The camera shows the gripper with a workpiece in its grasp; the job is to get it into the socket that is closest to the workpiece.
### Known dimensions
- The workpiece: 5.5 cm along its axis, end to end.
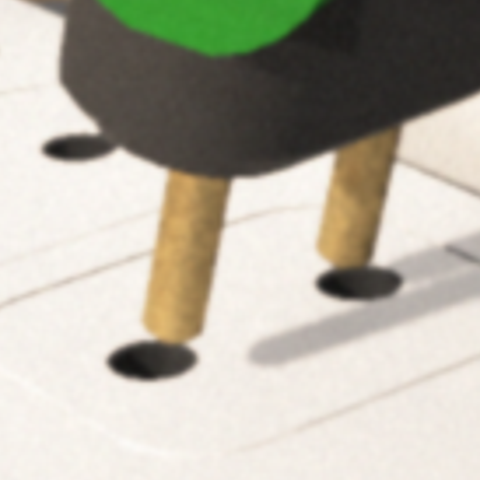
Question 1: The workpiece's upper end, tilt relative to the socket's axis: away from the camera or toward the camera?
toward
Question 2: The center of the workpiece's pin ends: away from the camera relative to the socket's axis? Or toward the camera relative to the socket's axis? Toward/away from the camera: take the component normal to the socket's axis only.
toward
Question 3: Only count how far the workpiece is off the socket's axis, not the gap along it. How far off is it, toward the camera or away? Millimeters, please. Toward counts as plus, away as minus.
+3.5 mm
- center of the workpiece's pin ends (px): (260, 292)
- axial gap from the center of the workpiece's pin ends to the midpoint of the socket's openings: 3.8 mm
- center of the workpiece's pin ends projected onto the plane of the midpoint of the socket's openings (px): (261, 342)
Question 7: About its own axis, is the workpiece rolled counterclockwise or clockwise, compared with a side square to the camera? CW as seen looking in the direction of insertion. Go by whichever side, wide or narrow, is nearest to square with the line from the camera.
clockwise
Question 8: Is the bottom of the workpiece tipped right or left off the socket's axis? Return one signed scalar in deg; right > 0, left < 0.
-11
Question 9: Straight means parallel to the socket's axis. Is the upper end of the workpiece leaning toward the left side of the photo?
No
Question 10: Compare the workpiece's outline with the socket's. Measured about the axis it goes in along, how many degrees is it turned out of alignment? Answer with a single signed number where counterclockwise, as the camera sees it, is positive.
+11 degrees
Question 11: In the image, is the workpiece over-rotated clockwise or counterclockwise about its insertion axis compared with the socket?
counterclockwise
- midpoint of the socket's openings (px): (257, 320)
